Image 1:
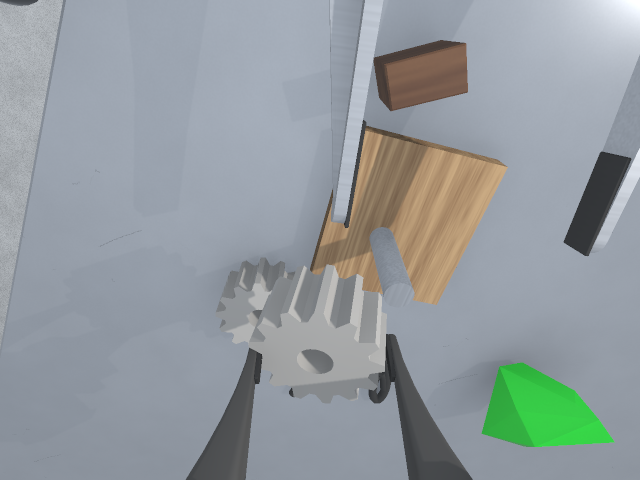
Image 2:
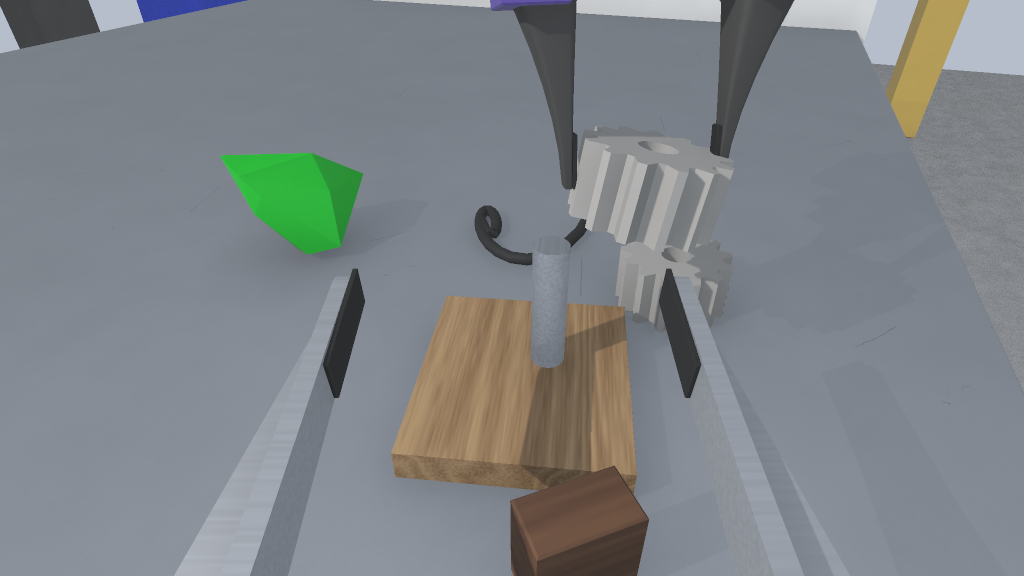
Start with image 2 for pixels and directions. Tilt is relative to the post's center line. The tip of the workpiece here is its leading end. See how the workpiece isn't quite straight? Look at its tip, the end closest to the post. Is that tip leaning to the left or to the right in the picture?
Left

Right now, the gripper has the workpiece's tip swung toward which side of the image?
Left

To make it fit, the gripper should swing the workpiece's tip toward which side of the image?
Right

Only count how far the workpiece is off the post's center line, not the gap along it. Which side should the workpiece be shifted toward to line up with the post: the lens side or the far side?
the lens side

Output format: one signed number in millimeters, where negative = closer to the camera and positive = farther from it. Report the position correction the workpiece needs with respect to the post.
-11.7

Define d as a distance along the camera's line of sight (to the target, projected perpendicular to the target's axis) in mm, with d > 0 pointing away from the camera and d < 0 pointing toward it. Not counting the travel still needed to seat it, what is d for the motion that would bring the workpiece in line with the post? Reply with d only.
-11.7

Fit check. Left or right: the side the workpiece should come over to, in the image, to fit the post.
Left

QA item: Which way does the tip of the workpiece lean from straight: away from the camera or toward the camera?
The tip leans 7° toward the camera.

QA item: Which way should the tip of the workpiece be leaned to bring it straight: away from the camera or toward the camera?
The tip should be leaned 7° away from the camera.
